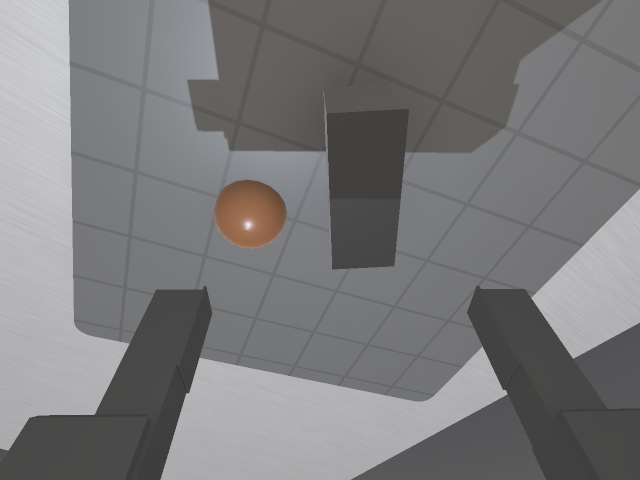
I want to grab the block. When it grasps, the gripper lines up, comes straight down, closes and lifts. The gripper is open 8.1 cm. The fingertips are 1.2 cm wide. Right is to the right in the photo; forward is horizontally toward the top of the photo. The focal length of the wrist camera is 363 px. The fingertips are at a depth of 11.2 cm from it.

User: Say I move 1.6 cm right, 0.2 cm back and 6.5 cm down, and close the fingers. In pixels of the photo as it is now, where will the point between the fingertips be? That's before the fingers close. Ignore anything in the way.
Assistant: [367, 201]

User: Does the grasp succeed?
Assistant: No.
